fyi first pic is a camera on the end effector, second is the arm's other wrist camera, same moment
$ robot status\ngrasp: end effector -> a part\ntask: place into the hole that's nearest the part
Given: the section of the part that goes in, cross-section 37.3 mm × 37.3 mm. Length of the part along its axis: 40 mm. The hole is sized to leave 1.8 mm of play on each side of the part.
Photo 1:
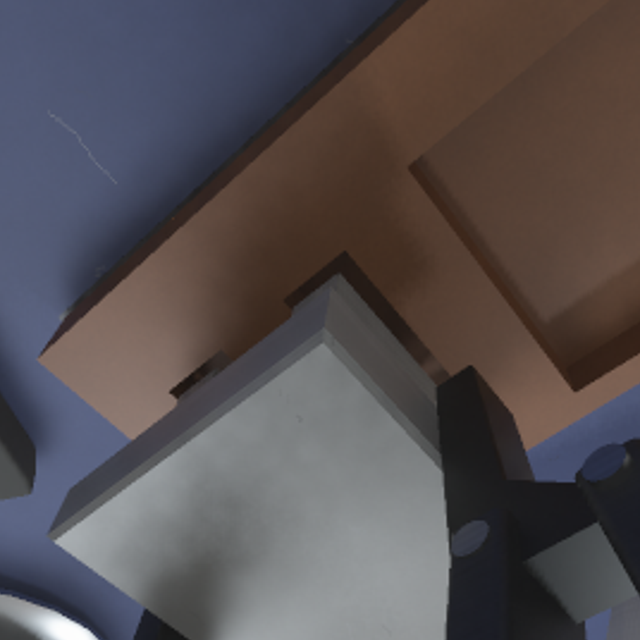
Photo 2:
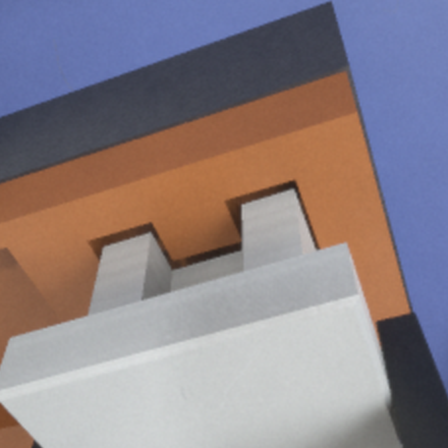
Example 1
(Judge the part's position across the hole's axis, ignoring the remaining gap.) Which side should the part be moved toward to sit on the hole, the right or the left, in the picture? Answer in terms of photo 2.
left

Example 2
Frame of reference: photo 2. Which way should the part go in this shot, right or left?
It should go left.
